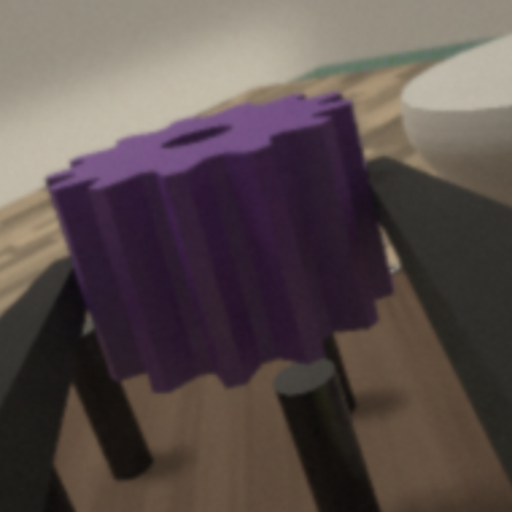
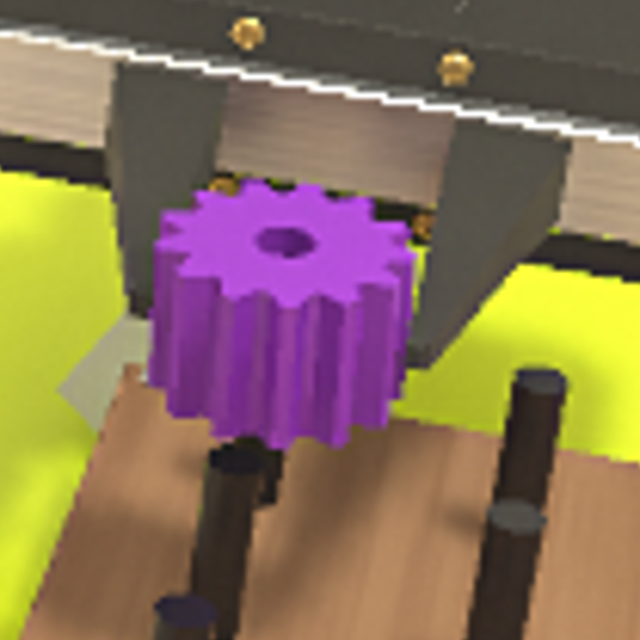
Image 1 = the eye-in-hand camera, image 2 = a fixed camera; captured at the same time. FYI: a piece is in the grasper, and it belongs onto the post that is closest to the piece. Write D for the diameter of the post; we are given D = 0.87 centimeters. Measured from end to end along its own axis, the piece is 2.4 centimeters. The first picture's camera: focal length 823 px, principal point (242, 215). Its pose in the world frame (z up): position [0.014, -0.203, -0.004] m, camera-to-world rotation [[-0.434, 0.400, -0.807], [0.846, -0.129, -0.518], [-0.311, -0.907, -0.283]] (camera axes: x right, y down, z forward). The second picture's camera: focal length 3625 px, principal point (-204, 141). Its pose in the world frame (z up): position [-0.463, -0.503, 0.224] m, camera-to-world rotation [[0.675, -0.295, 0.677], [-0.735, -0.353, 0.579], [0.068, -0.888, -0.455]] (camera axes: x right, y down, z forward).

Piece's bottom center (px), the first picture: (247, 315)
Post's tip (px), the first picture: (303, 375)
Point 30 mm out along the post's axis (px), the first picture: (233, 169)
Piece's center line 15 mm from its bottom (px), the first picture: (216, 204)
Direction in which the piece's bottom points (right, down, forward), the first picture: [0.25, 0.93, 0.26]
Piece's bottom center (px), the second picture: (275, 382)
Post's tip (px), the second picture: (234, 459)
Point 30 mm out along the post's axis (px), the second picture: (260, 283)
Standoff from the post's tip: 12.3 mm
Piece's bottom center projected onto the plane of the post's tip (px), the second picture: (264, 452)
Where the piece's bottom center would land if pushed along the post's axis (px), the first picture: (276, 397)
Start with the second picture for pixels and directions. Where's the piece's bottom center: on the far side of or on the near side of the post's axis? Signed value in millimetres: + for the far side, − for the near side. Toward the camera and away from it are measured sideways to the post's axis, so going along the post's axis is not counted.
3.3
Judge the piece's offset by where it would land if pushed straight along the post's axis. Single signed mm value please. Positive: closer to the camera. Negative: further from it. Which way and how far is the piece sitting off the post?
-3.3
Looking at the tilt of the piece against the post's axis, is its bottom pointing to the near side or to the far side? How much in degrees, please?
Far side, 1 degree
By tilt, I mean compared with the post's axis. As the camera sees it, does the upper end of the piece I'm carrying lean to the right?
No
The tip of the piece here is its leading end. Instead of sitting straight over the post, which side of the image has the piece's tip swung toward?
Right
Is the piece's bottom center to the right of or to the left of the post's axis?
Right
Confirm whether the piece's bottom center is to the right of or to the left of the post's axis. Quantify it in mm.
Right, 4.2 mm
